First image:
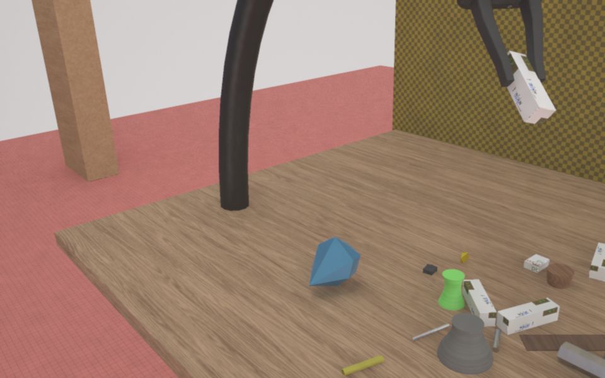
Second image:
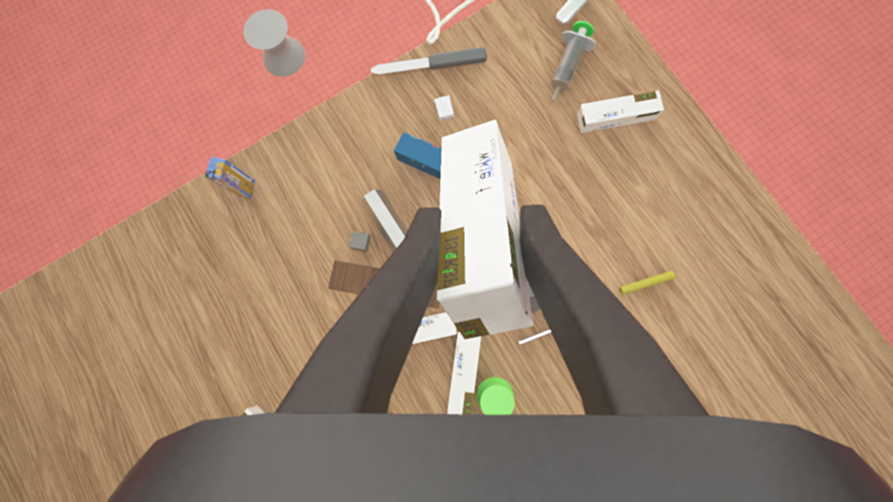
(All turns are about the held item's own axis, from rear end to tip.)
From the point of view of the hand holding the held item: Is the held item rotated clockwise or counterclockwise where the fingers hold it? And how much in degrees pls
18° counterclockwise
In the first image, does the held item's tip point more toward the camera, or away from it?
toward
